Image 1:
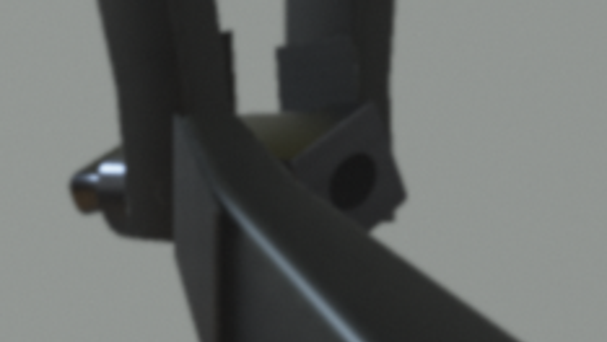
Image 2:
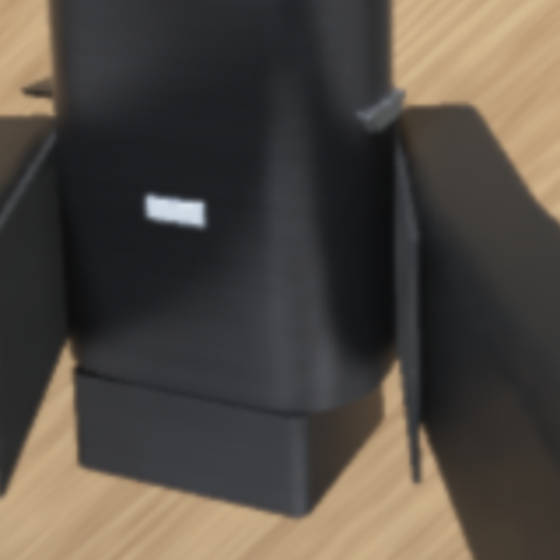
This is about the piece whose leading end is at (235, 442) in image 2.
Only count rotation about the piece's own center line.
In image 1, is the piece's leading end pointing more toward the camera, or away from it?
toward
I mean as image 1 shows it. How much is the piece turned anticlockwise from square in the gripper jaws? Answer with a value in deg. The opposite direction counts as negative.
25
